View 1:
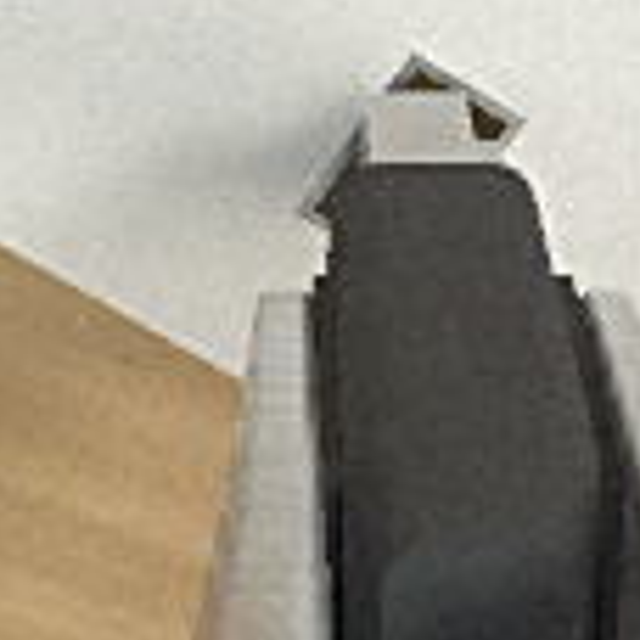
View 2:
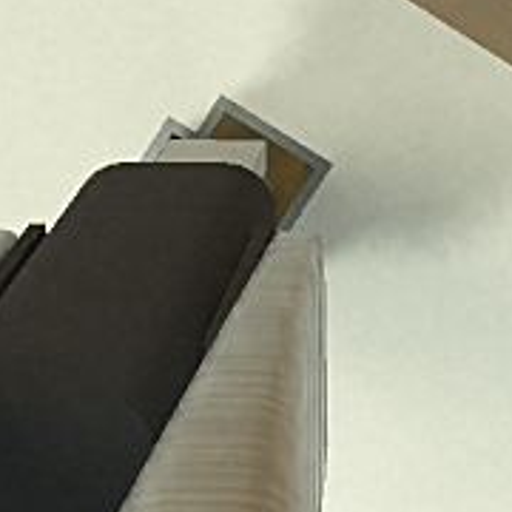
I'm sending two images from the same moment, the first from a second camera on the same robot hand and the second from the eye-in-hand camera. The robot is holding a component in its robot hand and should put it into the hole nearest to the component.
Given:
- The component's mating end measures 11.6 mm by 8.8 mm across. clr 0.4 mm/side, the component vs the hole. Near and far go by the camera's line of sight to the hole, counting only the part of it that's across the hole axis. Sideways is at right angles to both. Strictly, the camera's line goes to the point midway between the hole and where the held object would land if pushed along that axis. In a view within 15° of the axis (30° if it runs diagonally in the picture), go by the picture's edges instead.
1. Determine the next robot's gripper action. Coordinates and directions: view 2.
Roll the component 33° clockwise, as seen from its tail end. Then slide it straight in.
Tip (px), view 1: (412, 171)
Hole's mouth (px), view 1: (410, 167)
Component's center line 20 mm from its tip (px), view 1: (435, 339)
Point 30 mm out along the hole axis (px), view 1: (446, 435)
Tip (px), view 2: (220, 219)
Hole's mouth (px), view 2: (223, 210)
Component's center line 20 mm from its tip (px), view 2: (166, 325)
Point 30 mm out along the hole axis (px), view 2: (138, 378)
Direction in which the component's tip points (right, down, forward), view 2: [0.00, -0.20, 0.98]
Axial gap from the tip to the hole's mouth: 1.1 mm
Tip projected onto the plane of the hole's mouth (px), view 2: (222, 214)
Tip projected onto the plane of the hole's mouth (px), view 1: (411, 163)
